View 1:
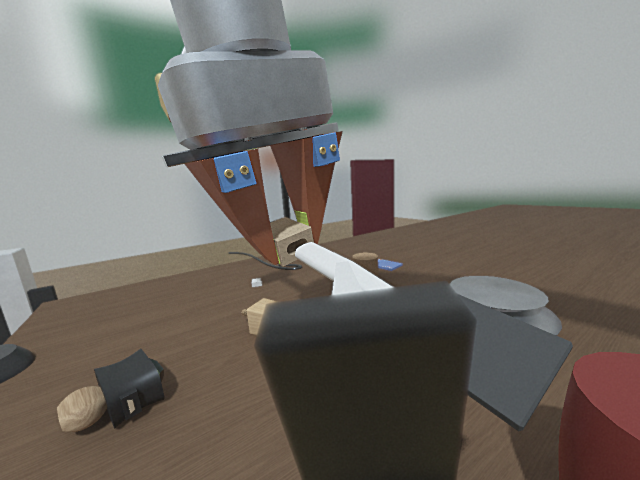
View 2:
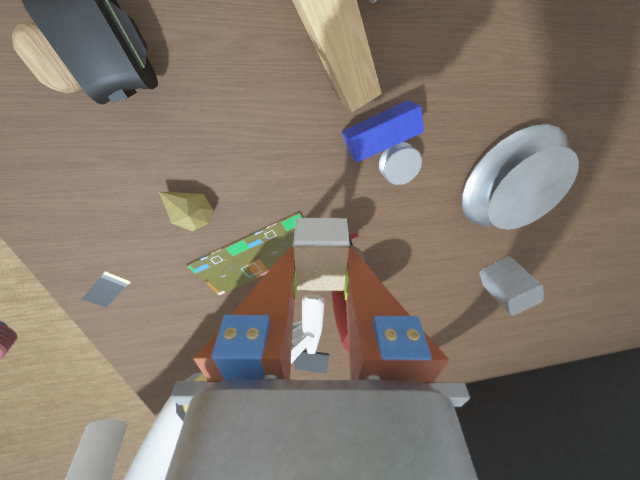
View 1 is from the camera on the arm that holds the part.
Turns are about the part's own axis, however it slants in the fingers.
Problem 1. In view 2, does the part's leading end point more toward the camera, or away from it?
toward
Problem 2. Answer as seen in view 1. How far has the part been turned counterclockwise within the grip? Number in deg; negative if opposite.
7
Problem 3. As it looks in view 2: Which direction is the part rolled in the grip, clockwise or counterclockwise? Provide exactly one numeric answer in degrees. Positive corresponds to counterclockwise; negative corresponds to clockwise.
-7
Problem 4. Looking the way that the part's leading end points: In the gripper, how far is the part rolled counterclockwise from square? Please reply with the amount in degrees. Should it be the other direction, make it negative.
7
